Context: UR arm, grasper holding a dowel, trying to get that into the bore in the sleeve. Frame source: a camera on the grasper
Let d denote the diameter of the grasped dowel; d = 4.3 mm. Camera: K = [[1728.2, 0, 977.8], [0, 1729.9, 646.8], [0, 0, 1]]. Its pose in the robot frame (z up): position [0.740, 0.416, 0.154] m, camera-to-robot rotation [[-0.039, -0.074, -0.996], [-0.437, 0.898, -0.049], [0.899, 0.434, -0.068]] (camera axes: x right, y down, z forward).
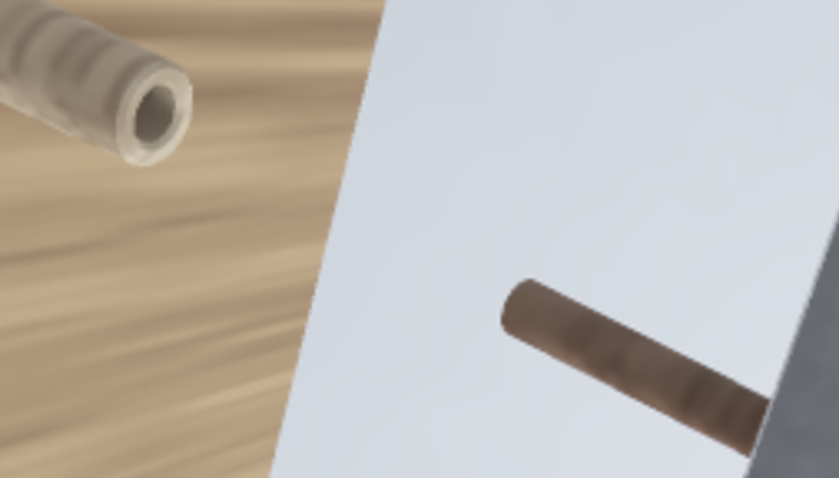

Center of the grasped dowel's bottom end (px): (521, 307)
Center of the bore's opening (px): (159, 116)
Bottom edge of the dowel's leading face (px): (508, 334)
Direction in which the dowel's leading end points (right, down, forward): [-0.86, -0.45, 0.22]
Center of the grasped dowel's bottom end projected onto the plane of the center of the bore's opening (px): (124, 117)
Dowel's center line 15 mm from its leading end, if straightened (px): (711, 398)
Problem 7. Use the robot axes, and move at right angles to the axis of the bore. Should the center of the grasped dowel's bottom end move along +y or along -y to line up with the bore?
-y
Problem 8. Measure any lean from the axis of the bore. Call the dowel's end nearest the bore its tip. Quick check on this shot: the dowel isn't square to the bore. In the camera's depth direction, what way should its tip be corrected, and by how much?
Toward the camera, 9°
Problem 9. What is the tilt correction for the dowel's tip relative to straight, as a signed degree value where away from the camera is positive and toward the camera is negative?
-9°
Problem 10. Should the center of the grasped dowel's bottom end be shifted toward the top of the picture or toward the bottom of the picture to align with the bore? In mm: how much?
Up, 1.2 mm
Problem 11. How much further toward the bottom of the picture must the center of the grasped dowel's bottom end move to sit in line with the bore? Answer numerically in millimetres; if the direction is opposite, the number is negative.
-1.2
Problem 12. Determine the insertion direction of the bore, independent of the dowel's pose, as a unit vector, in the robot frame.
[0.00, 0.00, -1.00]
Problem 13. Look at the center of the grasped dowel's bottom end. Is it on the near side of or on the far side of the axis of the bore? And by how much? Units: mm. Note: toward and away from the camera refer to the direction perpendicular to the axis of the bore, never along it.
Near side, 3.6 mm
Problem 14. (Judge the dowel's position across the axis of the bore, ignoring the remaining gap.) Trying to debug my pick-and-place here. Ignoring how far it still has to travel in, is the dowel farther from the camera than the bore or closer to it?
Closer
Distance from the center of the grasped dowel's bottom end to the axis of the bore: 3.7 mm
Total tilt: 9°
